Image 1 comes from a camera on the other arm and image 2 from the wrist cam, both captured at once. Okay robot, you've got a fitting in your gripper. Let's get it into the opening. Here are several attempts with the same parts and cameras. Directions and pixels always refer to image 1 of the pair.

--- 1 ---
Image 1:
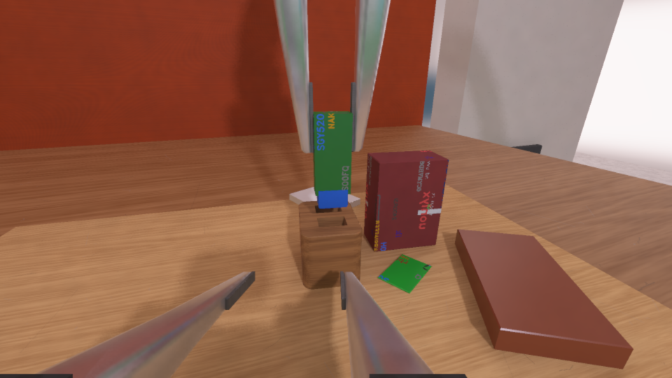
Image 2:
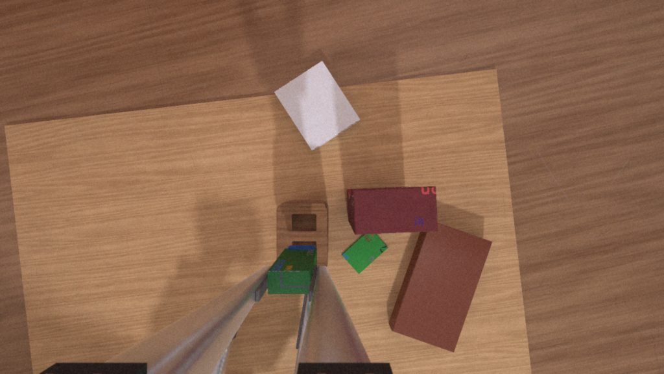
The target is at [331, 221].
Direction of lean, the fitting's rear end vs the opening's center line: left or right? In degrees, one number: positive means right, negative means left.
0

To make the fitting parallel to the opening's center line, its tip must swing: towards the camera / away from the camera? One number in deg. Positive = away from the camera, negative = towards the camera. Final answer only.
0

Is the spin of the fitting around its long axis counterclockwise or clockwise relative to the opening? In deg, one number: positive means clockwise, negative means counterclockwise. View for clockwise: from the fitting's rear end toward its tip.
0

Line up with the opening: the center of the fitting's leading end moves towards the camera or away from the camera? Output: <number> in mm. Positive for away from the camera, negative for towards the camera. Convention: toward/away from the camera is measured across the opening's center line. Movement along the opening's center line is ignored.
0
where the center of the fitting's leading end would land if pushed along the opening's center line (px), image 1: [331, 221]
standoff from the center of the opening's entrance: 12 mm

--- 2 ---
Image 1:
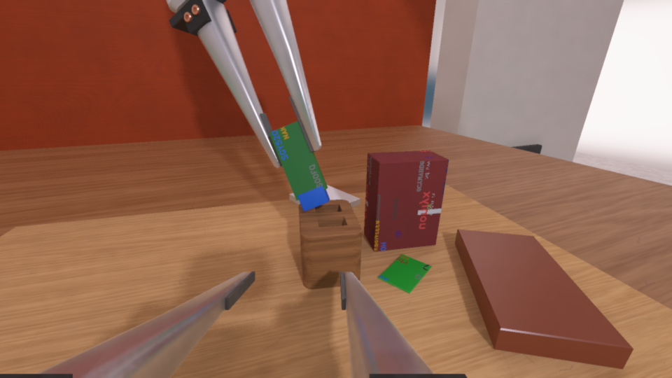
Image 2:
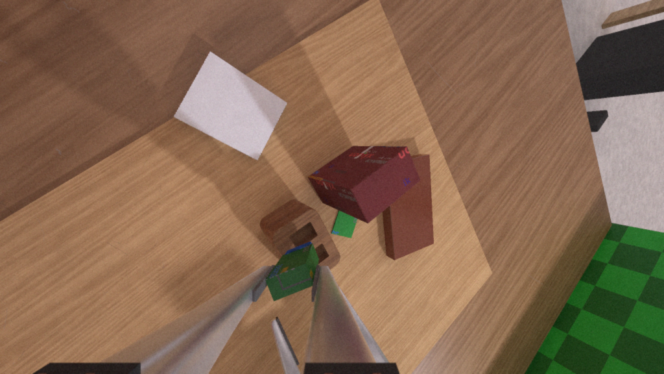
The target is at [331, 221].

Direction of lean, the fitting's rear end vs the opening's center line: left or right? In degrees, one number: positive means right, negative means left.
-21

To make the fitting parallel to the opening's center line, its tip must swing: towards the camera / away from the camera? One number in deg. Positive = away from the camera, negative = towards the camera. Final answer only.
19

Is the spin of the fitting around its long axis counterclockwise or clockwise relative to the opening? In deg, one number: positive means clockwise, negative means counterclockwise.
8

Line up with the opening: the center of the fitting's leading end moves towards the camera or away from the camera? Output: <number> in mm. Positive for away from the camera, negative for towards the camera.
-11
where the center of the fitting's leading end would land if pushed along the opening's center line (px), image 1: [317, 213]
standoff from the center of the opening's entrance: 6 mm

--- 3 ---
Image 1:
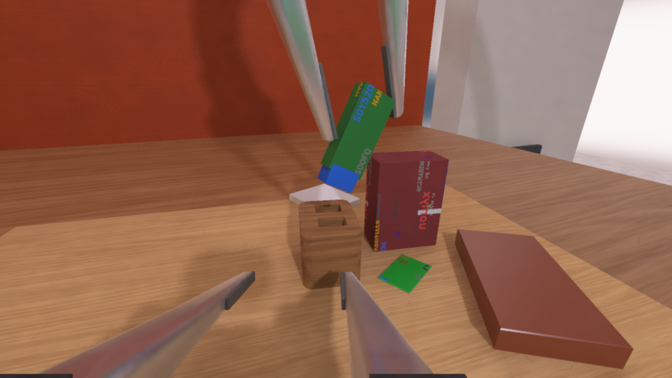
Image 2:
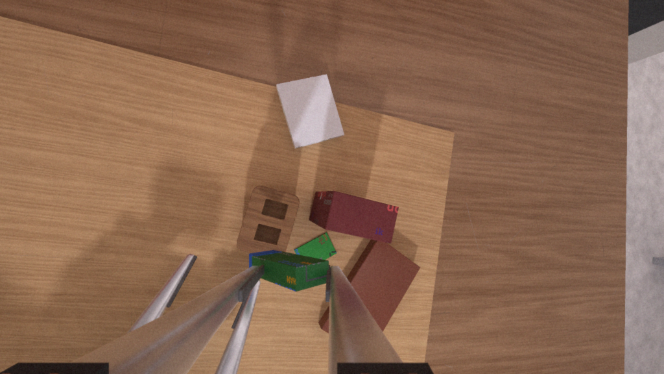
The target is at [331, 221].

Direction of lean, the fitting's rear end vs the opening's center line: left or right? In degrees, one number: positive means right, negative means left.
24

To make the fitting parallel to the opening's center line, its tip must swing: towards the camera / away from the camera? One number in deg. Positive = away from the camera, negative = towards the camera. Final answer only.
15

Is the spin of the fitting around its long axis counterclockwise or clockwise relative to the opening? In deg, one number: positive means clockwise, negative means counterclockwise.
-16

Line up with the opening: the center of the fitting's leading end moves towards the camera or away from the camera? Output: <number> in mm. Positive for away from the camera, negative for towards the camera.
14
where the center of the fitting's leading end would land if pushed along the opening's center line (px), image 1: [333, 232]
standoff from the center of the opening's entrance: 30 mm

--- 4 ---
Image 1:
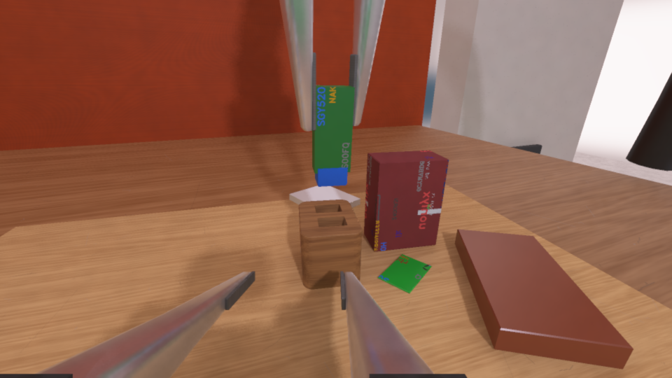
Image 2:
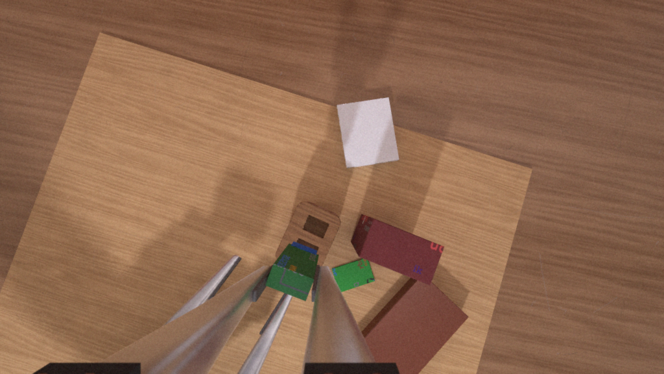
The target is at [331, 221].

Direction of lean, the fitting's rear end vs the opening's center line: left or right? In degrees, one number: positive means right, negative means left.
1

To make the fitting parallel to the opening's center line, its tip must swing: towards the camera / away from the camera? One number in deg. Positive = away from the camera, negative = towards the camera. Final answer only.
-3

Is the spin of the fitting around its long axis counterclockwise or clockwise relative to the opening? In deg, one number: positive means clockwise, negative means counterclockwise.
-3

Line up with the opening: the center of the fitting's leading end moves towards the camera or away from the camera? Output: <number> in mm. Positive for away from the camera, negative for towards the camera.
-2
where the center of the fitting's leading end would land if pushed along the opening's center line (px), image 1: [330, 220]
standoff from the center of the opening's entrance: 26 mm

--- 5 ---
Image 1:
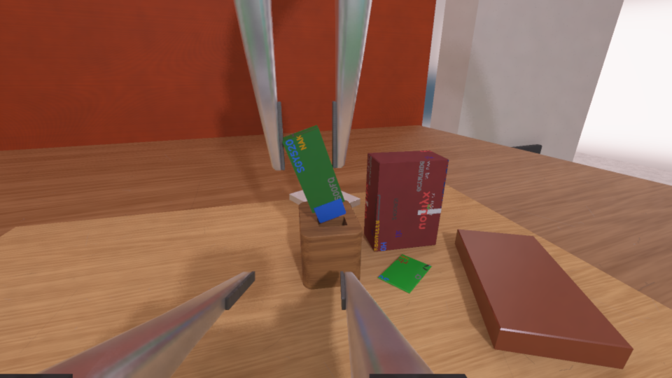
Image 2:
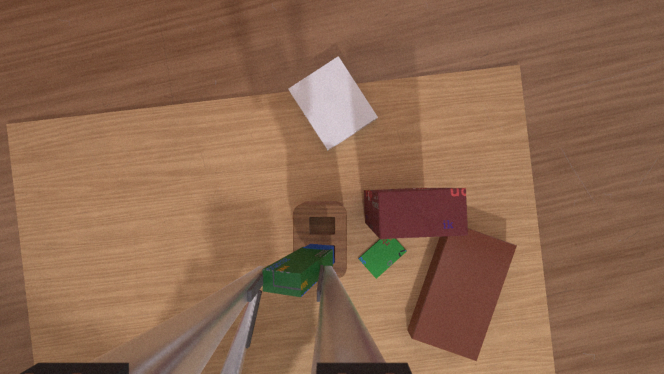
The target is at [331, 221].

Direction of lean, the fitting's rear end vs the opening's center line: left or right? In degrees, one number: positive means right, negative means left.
-19

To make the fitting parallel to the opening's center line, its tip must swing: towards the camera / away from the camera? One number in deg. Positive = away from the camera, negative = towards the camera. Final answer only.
-4

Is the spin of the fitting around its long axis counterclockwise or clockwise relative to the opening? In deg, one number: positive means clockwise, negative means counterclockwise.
0

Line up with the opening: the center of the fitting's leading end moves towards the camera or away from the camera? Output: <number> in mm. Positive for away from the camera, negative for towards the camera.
-2
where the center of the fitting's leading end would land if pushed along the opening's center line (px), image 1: [331, 220]
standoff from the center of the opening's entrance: 4 mm
